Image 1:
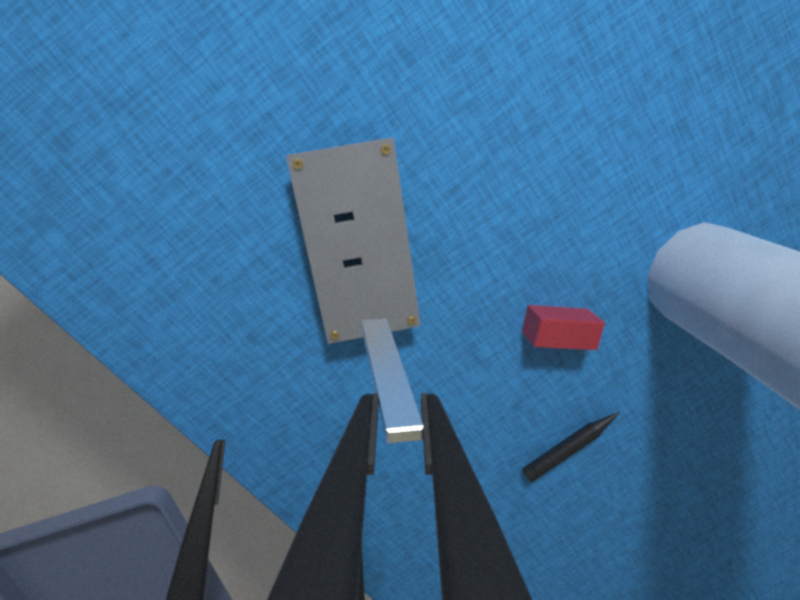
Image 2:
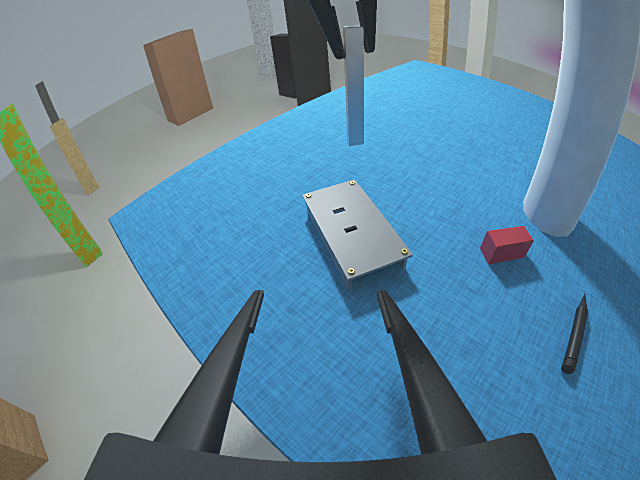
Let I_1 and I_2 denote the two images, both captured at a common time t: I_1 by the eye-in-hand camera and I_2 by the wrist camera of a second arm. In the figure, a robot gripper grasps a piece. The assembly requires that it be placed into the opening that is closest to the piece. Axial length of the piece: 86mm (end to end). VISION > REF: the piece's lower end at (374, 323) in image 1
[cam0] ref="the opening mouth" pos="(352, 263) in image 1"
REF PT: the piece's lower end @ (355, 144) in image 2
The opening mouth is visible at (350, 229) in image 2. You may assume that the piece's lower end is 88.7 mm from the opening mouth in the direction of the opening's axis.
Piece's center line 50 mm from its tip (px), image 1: (389, 377)
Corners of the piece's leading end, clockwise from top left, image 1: (363, 320), (384, 319), (384, 327), (363, 328)
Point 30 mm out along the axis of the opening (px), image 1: (355, 279)
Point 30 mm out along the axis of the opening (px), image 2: (350, 204)
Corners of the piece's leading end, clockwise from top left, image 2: (348, 143), (360, 142), (362, 144), (349, 146)
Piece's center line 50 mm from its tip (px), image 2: (354, 79)
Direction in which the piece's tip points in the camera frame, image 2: [0.07, 0.69, 0.72]
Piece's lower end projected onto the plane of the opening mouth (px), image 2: (356, 229)
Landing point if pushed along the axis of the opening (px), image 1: (360, 265)
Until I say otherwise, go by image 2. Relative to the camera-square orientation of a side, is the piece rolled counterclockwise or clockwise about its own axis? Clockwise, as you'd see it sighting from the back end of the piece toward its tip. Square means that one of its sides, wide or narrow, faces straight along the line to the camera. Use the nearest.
Counterclockwise
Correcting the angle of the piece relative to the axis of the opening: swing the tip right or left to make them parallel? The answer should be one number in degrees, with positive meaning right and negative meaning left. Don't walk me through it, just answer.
+1
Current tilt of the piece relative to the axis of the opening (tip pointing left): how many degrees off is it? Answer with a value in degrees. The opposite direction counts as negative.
+1
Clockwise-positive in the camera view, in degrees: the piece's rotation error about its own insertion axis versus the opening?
8°
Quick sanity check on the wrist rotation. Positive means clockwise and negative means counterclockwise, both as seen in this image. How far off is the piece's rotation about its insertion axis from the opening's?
8°
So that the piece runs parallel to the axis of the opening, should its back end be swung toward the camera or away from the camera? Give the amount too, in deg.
Toward, 1°
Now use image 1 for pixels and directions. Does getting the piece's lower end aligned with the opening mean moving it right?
No
